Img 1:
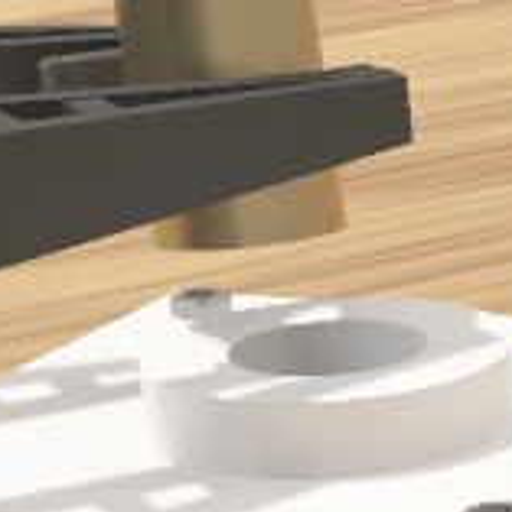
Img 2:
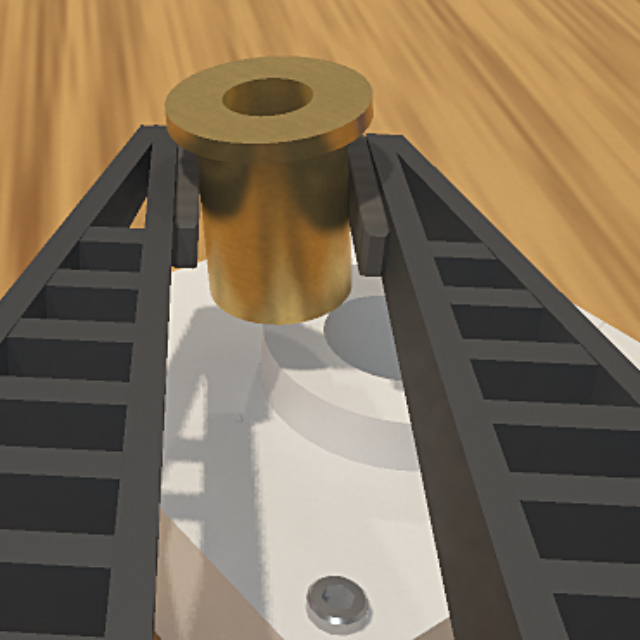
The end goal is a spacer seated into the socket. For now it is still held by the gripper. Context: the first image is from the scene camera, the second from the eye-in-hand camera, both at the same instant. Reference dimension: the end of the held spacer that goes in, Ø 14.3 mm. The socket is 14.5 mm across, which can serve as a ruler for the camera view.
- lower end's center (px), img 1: (251, 235)
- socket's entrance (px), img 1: (328, 347)
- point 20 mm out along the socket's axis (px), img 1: (299, 75)
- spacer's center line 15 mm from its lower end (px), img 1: (219, 33)
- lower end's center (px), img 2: (280, 283)
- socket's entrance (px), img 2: (395, 336)
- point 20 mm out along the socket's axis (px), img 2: (419, 163)
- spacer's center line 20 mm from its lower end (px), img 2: (267, 102)
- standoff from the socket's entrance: 6 mm
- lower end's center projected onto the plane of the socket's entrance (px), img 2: (276, 331)
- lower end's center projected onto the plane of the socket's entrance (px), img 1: (260, 311)
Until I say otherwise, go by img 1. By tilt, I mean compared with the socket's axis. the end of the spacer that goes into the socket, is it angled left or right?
right
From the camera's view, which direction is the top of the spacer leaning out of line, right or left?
Left
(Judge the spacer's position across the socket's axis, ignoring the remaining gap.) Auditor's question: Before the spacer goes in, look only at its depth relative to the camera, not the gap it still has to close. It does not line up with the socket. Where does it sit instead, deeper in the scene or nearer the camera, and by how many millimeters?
Deeper in the scene, 11 mm
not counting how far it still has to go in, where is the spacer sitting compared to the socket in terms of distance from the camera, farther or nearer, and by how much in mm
farther, 11 mm
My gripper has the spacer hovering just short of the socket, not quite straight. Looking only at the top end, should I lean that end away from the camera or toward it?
Toward the camera.
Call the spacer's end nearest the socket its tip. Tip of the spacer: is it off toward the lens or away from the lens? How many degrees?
Toward the lens, 7°
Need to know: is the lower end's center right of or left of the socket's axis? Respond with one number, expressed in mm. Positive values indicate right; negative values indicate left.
-5
